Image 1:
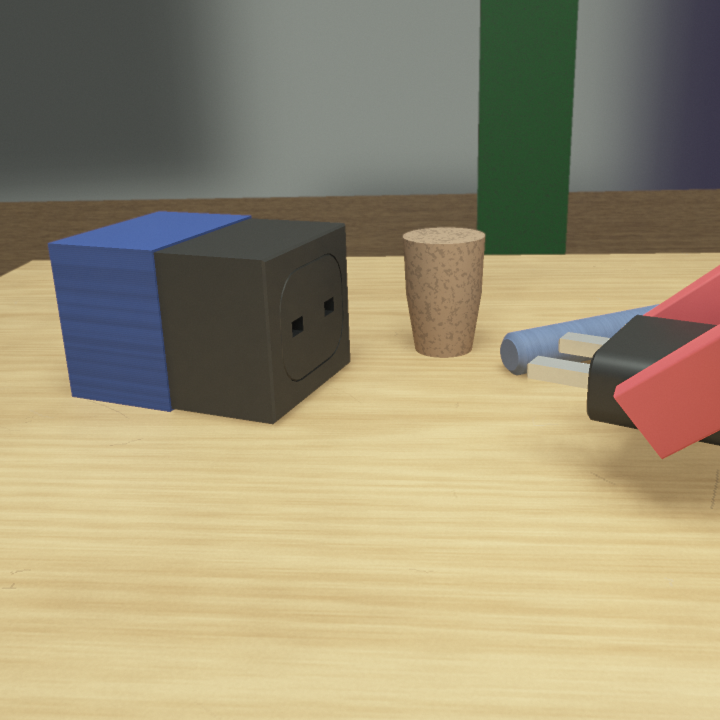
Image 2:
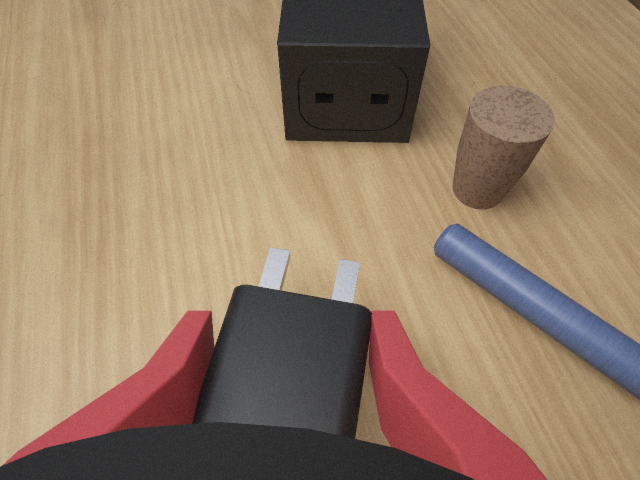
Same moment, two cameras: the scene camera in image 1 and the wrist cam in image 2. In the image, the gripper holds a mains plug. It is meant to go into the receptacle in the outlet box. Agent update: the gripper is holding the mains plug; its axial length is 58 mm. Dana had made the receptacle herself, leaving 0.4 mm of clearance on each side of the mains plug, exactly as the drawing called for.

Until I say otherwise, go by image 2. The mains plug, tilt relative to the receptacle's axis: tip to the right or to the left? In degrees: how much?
10° right
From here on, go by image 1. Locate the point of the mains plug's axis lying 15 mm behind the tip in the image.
(603, 362)
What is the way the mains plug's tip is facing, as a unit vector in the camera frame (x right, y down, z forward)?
[-0.84, -0.16, 0.52]
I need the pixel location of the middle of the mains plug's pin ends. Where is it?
(547, 353)
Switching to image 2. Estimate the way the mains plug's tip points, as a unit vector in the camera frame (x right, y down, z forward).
[0.19, -0.82, 0.53]
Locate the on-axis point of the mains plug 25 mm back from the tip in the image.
(297, 330)
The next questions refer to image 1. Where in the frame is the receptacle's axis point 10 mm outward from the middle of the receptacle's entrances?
(343, 319)
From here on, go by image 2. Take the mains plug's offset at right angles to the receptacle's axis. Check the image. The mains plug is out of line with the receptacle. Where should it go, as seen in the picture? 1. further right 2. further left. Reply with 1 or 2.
1
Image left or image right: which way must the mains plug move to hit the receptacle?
Image right
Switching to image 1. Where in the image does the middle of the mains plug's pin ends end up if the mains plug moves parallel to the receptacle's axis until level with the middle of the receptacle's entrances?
(295, 327)
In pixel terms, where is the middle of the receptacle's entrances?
(313, 316)
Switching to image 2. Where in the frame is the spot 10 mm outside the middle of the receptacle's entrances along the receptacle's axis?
(352, 115)
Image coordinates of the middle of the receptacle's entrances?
(352, 98)
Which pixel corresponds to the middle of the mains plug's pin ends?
(314, 256)
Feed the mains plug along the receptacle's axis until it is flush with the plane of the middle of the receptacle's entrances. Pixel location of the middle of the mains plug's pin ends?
(321, 98)
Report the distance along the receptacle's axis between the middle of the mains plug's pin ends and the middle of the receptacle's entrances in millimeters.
74 mm
